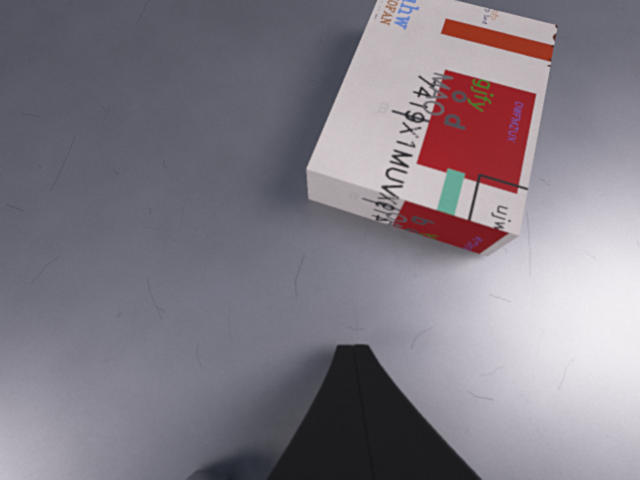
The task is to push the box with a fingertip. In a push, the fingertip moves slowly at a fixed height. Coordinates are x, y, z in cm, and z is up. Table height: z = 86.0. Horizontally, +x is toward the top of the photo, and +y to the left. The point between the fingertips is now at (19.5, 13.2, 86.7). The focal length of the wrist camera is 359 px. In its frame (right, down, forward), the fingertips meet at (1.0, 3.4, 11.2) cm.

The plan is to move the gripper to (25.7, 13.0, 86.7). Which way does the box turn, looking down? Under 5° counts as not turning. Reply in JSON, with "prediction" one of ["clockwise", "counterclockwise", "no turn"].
{"prediction": "clockwise"}
